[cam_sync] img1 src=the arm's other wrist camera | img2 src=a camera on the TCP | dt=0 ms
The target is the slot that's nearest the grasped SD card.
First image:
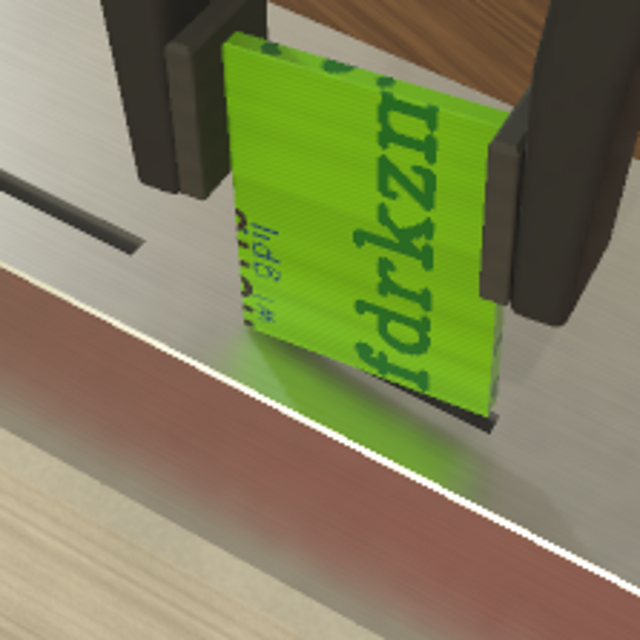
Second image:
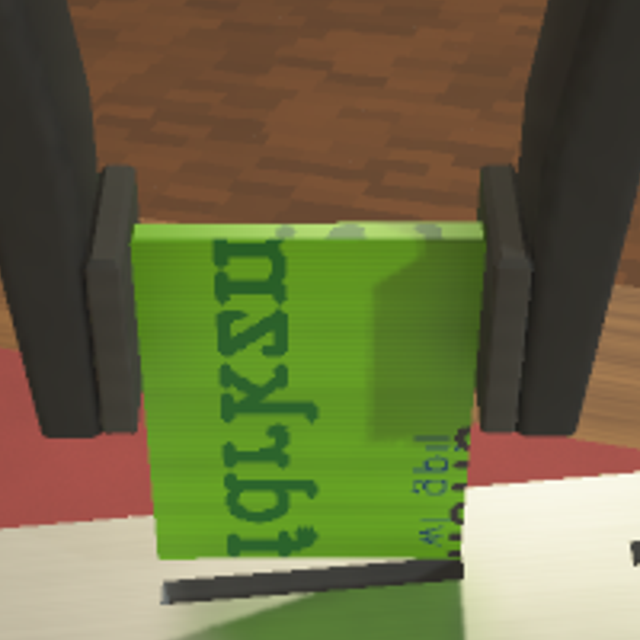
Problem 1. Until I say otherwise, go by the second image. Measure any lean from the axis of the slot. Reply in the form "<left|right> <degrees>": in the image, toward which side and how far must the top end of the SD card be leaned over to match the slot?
left 8.0

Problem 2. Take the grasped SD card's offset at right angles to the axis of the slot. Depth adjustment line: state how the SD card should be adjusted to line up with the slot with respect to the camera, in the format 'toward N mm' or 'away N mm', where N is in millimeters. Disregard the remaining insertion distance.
toward 1.5 mm

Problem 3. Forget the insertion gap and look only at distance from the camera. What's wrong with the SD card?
Too far from the camera.
